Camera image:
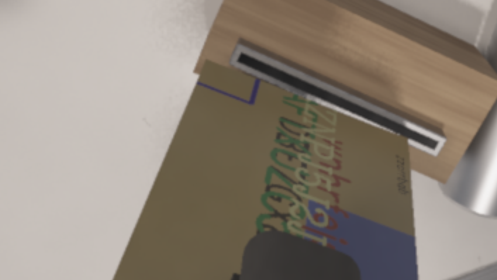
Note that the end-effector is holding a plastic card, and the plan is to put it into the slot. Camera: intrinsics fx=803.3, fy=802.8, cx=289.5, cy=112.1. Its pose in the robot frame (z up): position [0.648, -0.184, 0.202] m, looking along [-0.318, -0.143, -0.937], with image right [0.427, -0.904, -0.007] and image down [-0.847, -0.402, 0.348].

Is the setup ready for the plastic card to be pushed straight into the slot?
No. Tilt the plastic card's rear end 6 deg right and 8 deg to the near side, pivoting on its tip. Turn it 3 deg clockwise, as seen from its rear end. Shift the plastic card 7.9 mm right and 2.7 mm to the far side. Then guide it straight in.
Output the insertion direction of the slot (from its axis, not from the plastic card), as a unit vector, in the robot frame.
[0.00, 0.00, -1.00]
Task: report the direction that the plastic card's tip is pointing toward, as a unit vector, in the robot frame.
[0.17, -0.01, -0.99]
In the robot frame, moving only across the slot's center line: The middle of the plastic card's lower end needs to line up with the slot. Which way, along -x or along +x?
+x
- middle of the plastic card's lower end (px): (308, 100)
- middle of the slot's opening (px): (339, 102)
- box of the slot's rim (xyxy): [236, 51, 439, 150]
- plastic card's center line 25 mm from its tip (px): (299, 153)
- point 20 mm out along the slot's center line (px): (344, 131)
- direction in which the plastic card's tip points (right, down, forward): [0.09, -0.48, 0.87]
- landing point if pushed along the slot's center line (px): (307, 95)
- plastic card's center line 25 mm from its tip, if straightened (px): (309, 138)
